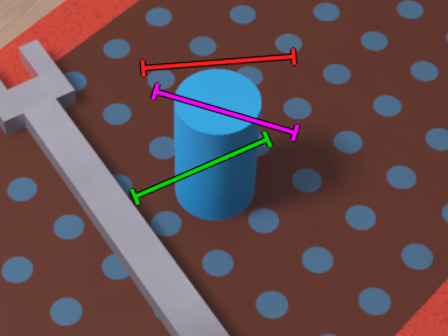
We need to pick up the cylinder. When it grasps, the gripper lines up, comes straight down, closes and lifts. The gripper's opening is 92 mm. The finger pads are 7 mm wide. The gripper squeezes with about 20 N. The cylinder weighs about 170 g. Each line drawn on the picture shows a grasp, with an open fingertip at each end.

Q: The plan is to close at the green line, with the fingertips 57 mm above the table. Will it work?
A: No
